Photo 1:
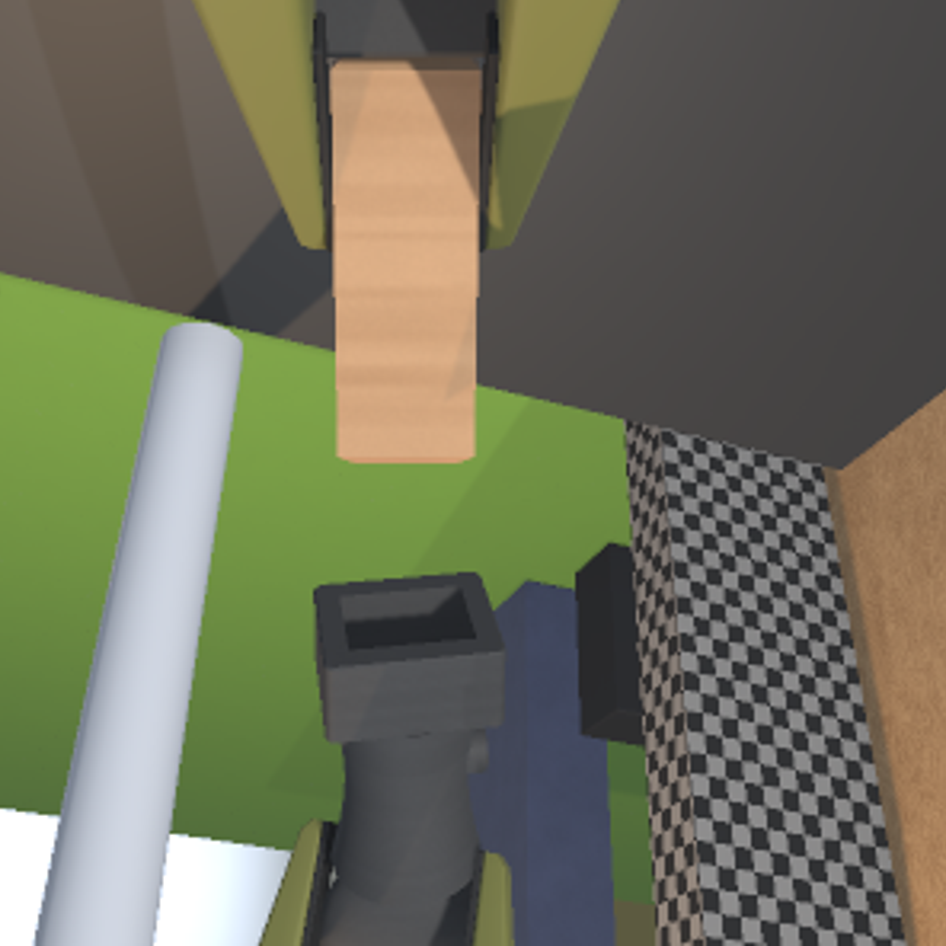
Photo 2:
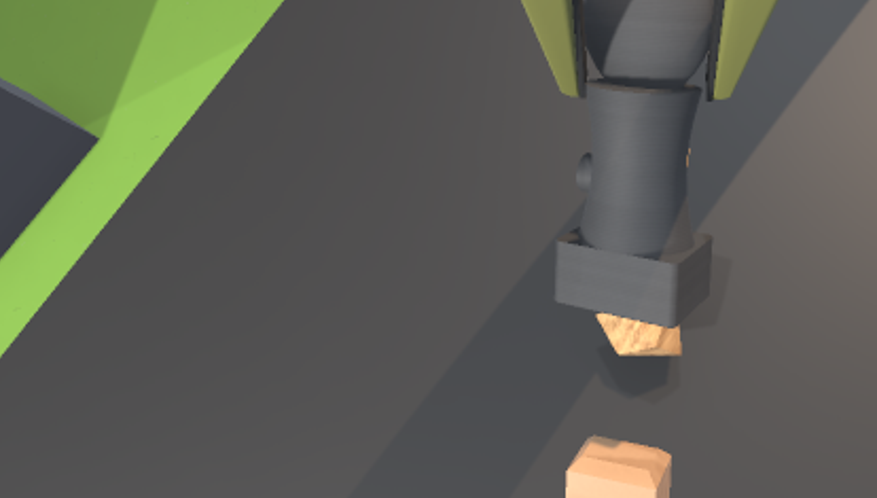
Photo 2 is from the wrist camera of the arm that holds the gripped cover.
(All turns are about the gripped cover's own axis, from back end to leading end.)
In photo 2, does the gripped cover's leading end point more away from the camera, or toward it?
away
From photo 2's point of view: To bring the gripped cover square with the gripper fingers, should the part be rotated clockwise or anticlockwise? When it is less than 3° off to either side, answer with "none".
anticlockwise
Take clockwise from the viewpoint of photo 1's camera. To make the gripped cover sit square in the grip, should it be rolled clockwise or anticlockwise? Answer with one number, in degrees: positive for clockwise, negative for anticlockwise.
24
